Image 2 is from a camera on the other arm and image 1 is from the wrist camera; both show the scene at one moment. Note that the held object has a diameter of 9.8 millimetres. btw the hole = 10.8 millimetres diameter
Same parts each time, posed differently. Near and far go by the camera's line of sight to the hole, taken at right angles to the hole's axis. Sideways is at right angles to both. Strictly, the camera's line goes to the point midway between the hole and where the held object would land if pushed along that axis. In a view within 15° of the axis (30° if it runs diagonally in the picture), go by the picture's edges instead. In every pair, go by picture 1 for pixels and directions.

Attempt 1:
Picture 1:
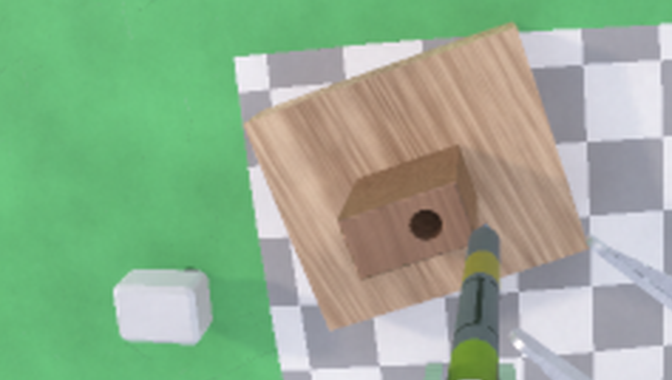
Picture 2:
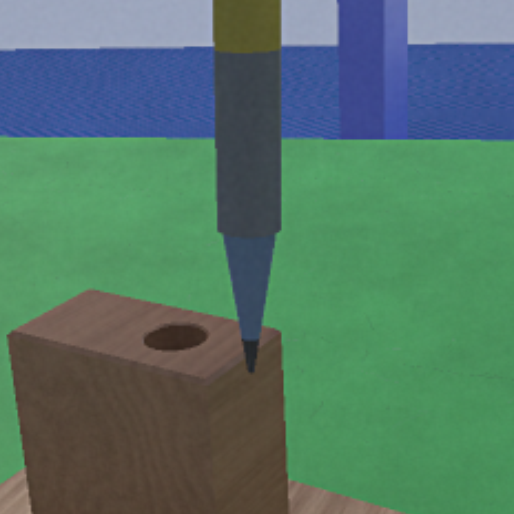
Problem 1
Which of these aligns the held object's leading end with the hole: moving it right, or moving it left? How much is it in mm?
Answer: Left, 19.8 mm
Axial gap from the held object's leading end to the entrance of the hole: 0.2 mm

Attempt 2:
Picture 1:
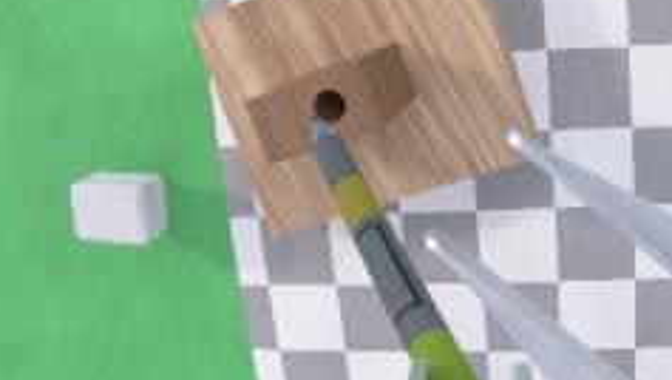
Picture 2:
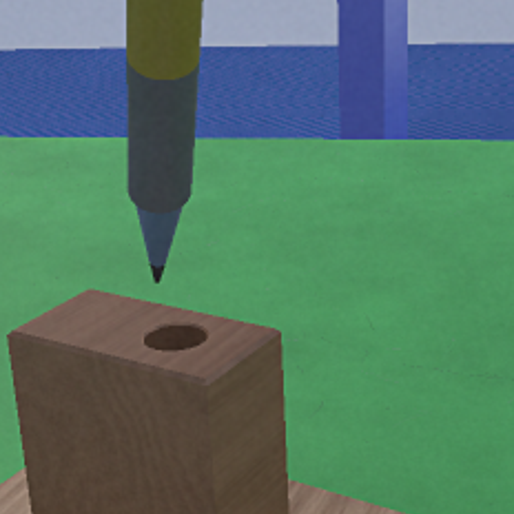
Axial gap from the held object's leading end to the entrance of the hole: 9.9 mm

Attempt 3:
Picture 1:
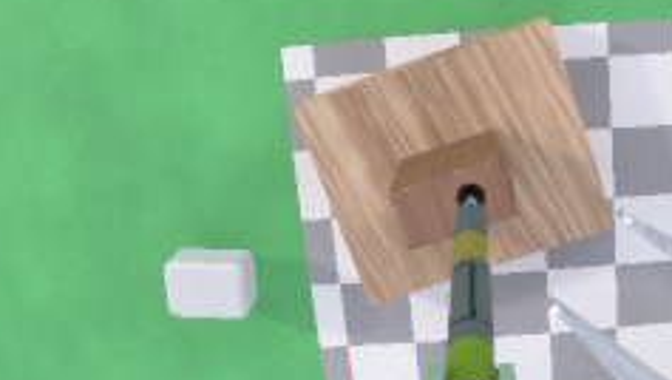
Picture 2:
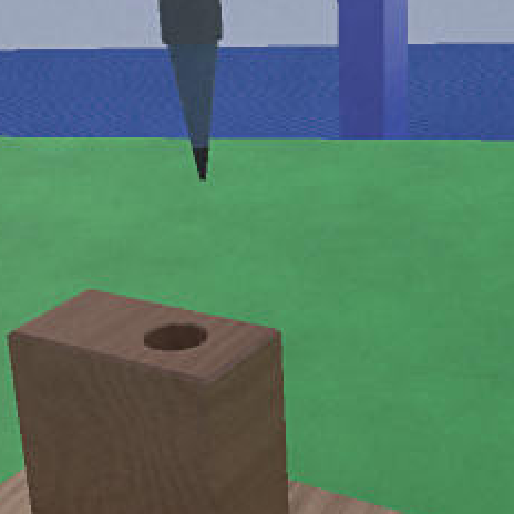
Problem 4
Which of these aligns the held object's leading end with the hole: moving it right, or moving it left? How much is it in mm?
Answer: 0.0 mm
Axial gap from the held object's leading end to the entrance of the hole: 26.0 mm

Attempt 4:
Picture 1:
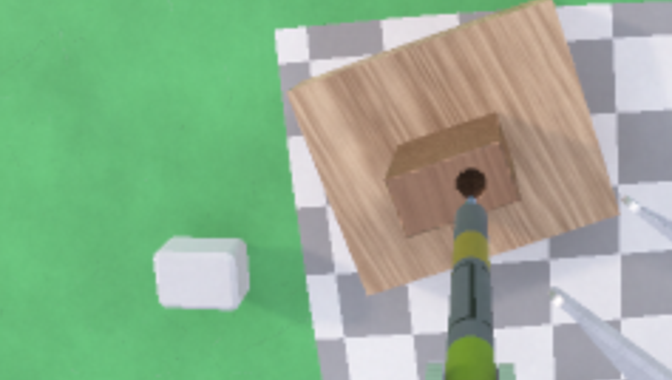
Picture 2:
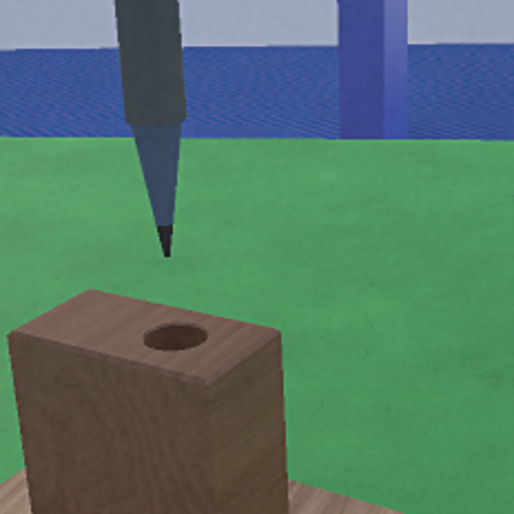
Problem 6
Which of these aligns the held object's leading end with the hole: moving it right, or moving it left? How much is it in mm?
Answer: 0.0 mm
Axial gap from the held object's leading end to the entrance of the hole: 14.7 mm

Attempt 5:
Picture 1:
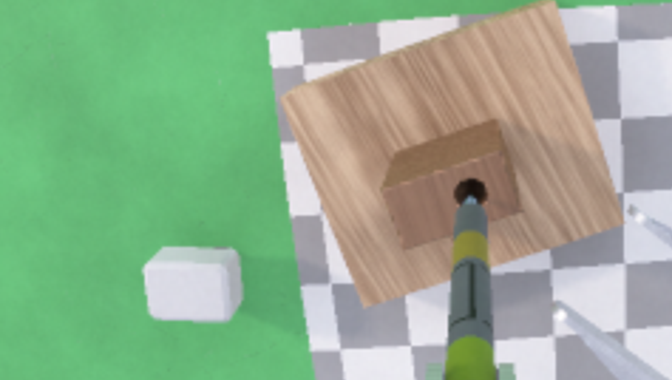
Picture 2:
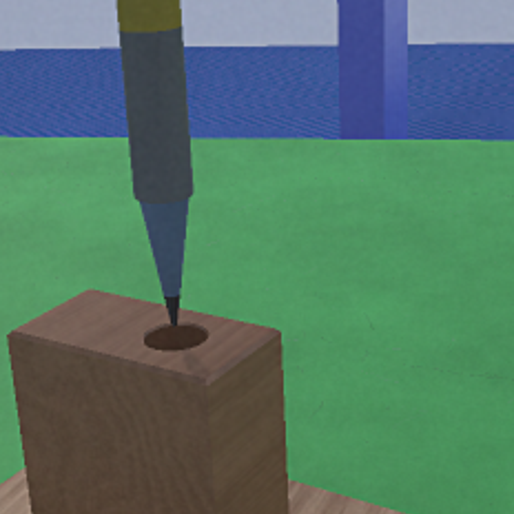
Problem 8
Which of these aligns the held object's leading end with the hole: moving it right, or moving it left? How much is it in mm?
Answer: 0.0 mm
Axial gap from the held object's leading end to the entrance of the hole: 2.1 mm
